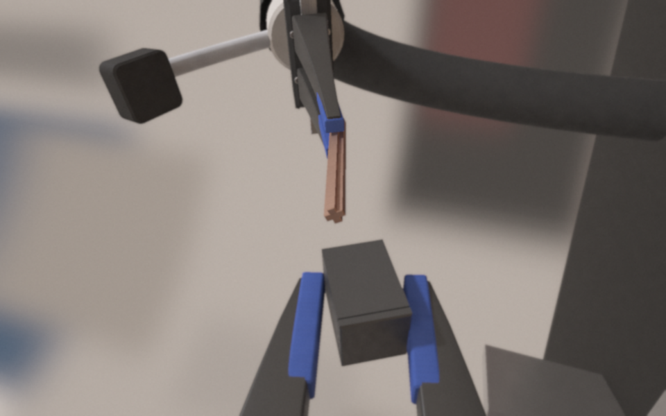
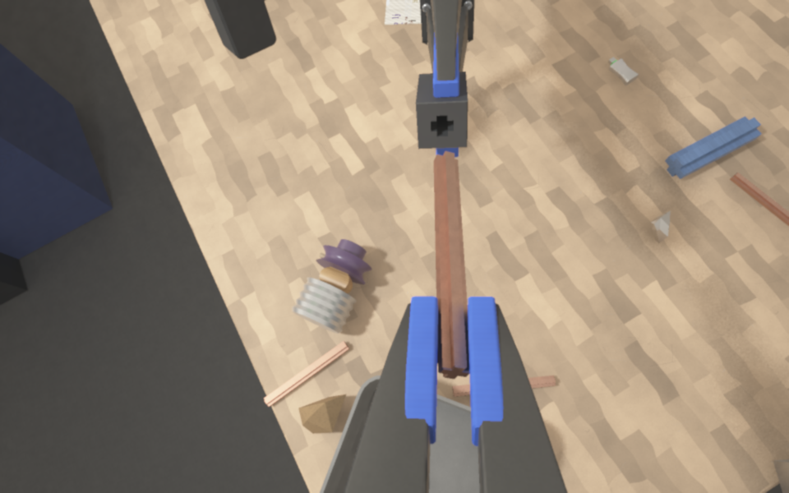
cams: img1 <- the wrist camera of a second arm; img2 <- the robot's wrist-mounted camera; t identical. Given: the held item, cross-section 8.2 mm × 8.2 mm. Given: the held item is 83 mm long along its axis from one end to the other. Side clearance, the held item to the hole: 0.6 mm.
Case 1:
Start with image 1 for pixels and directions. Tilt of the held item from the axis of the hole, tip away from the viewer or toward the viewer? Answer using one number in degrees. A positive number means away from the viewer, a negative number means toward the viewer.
-4
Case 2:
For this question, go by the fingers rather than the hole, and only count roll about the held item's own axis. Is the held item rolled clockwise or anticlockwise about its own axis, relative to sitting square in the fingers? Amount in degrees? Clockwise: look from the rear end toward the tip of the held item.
Clockwise, 22°
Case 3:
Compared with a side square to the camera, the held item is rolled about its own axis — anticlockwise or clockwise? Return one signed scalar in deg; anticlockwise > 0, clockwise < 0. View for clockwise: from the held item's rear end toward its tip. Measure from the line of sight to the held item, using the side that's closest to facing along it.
-26
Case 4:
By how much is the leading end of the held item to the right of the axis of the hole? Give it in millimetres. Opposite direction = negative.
-1.2
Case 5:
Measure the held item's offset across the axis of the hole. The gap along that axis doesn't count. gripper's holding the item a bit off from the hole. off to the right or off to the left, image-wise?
to the left
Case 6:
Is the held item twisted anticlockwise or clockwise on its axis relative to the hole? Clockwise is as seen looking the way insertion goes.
Clockwise
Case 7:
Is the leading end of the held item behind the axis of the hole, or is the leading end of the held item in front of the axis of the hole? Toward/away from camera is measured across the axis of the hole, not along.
Behind
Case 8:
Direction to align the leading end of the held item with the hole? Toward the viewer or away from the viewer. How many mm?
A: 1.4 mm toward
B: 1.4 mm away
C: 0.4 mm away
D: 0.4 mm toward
A
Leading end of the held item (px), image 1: (334, 216)
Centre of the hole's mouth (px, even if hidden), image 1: (352, 264)
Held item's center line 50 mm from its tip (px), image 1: (337, 152)
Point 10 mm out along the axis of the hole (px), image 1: (346, 244)
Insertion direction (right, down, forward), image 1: [0.18, 0.63, -0.76]
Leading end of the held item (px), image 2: (445, 159)
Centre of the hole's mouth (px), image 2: (442, 126)
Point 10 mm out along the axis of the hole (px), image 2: (441, 137)
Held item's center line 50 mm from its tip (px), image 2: (450, 271)
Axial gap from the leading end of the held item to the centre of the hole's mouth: 28.5 mm
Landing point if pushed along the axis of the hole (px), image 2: (445, 123)
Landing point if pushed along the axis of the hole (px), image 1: (349, 267)
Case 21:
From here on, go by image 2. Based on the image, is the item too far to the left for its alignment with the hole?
No
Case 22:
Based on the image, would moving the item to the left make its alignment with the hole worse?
No
